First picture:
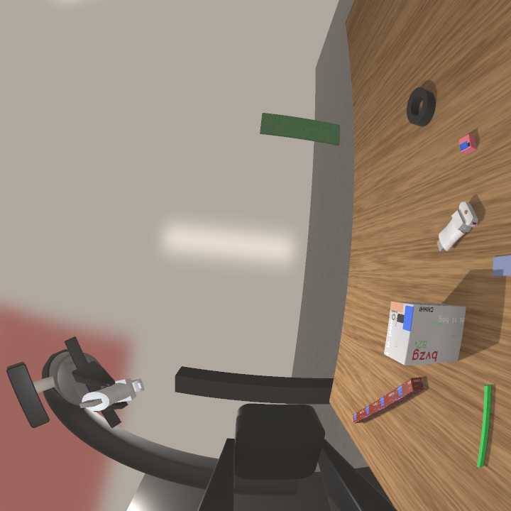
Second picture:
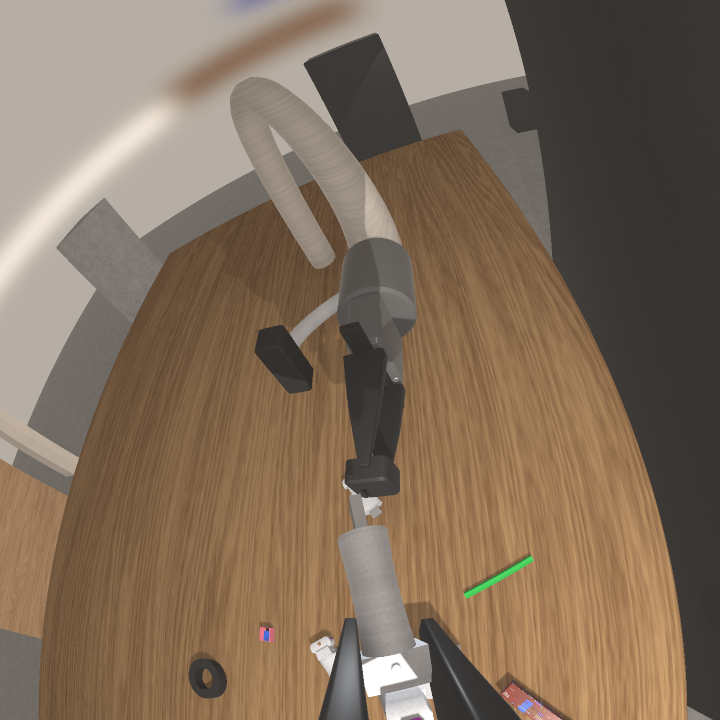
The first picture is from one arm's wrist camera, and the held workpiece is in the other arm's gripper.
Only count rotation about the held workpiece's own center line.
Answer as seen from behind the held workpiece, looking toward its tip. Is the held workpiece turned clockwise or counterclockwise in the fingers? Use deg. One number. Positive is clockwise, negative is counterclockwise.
-4

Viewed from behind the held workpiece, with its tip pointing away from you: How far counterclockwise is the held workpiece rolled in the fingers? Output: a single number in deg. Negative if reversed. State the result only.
+4

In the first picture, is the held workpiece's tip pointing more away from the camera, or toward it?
toward
